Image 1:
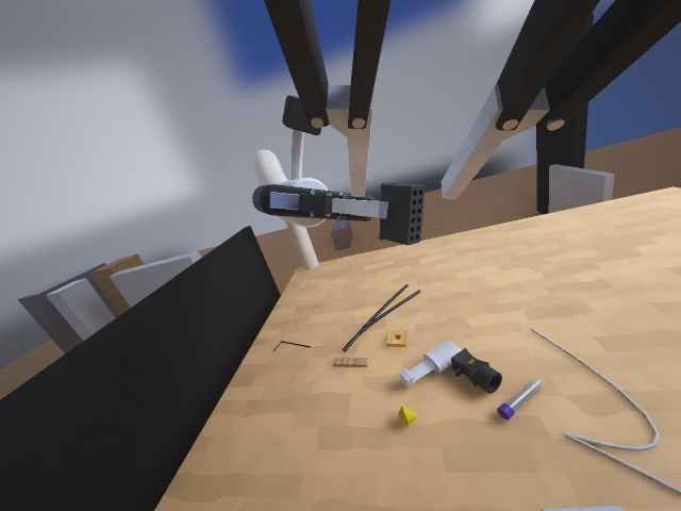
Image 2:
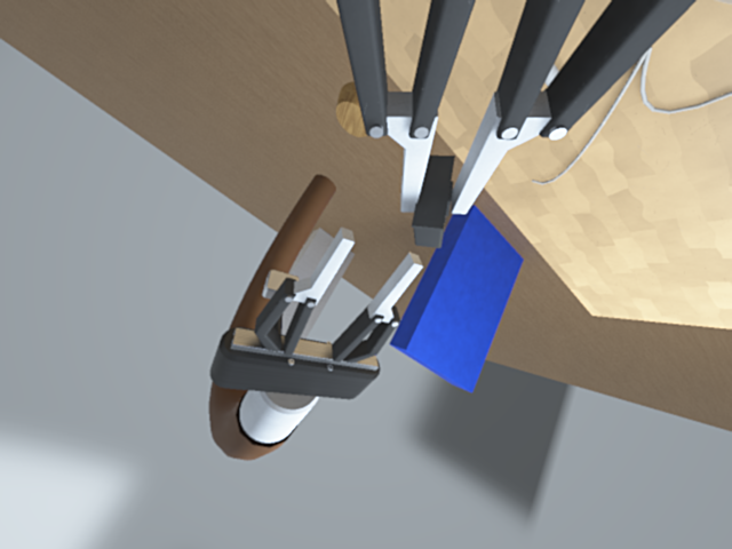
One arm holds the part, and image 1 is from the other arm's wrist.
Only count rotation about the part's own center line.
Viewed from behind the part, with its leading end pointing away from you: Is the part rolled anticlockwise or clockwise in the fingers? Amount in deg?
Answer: clockwise, 9 deg
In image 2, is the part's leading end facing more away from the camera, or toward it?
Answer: away
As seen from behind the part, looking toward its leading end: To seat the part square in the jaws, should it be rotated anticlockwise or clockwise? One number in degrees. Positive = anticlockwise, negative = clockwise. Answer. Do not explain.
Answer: +9
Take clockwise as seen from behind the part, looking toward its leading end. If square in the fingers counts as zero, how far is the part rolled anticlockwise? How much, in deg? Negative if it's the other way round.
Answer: -9
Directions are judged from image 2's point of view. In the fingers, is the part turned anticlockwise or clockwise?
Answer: clockwise
